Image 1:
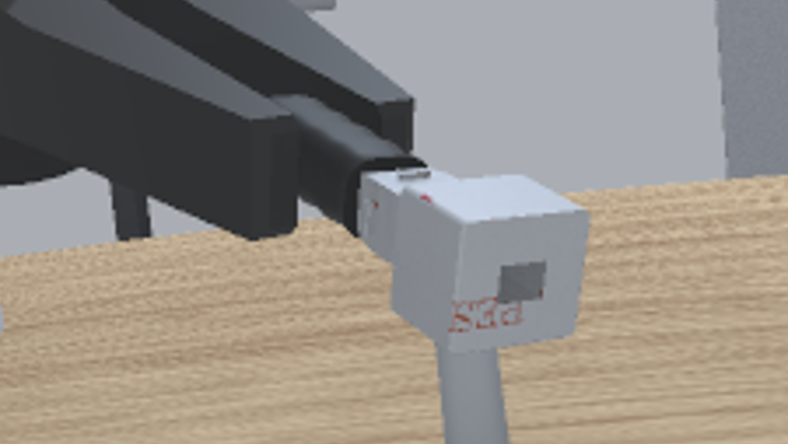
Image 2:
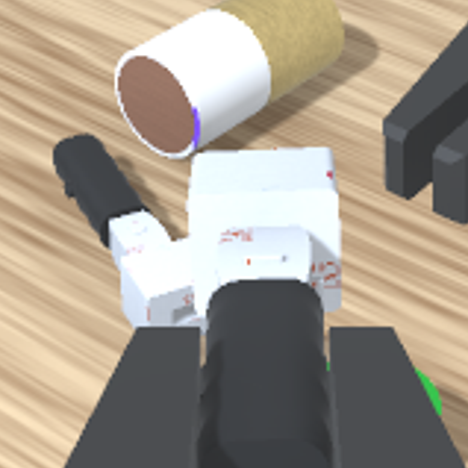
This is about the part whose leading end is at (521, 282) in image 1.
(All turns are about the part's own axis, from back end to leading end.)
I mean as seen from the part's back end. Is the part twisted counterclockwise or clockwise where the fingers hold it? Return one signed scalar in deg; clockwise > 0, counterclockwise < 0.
-3
